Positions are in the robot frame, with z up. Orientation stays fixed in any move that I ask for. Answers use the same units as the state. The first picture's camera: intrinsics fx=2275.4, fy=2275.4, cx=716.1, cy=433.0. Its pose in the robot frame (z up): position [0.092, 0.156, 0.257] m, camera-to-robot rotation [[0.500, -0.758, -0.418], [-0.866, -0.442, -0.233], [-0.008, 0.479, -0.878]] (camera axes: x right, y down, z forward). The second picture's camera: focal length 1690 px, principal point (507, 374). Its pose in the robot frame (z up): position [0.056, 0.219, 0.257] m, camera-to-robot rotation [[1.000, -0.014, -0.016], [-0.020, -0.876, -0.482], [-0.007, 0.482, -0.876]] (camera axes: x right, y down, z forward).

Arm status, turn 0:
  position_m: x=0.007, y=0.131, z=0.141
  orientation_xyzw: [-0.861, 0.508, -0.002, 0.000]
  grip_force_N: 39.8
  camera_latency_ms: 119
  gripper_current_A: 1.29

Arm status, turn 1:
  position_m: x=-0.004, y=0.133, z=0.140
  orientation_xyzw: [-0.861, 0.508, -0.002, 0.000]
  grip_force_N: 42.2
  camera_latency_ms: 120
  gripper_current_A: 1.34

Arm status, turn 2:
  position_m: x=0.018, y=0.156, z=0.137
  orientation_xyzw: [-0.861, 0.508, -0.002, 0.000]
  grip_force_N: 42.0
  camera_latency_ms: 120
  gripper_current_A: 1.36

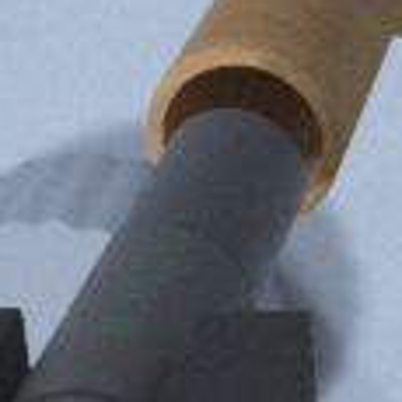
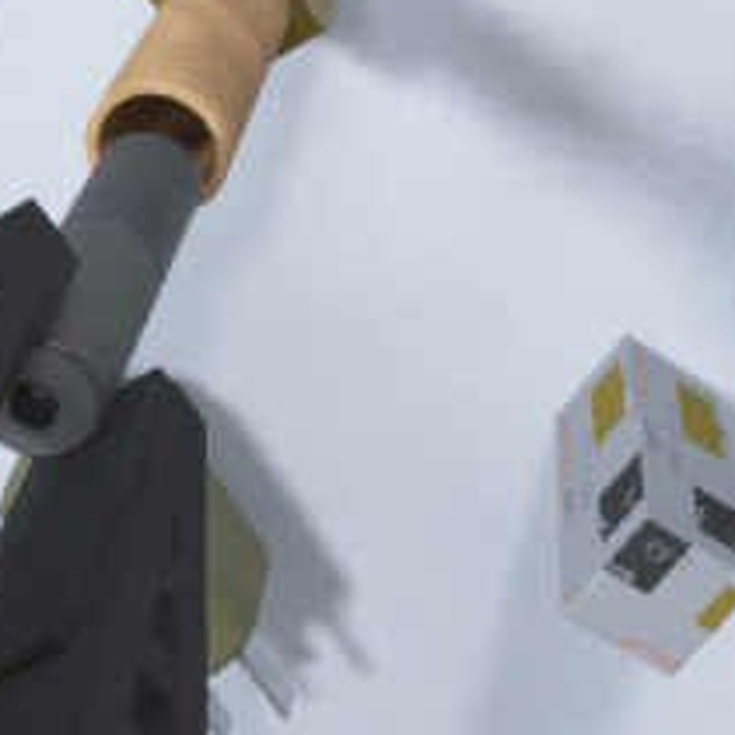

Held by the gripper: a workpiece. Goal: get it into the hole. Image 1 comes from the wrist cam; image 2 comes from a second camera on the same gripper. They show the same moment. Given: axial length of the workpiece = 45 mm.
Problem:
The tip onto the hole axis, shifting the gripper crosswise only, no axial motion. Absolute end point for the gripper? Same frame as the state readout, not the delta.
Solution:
x=0.018, y=0.157, z=0.137
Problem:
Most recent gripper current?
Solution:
1.36 A
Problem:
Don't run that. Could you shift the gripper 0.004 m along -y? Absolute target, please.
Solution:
x=0.018, y=0.152, z=0.137
